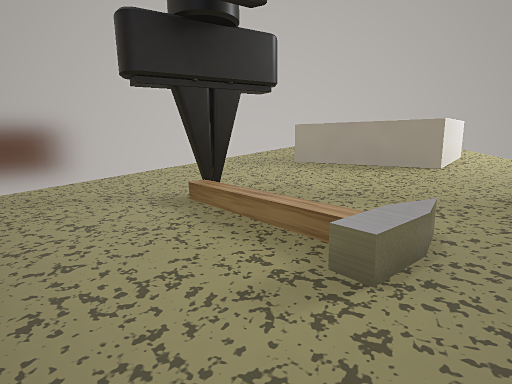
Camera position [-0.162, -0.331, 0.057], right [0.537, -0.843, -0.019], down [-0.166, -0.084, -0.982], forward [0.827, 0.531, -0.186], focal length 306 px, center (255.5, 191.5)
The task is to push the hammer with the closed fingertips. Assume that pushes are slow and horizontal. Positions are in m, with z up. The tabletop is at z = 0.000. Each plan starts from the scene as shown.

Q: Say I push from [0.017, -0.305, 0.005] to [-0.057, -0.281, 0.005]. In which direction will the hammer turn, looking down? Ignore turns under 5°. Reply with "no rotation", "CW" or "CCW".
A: CCW

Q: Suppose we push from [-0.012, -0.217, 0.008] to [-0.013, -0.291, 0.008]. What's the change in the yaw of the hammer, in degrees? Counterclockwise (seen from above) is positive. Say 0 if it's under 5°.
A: -18

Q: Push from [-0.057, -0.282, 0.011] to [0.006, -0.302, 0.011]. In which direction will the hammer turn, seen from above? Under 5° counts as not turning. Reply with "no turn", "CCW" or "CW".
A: CW

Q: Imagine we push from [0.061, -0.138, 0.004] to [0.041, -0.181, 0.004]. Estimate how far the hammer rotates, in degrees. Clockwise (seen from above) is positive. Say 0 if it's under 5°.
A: 0

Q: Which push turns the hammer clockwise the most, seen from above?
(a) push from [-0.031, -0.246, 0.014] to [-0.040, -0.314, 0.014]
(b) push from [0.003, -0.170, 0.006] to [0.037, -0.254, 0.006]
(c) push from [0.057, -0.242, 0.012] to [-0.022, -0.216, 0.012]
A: (b)
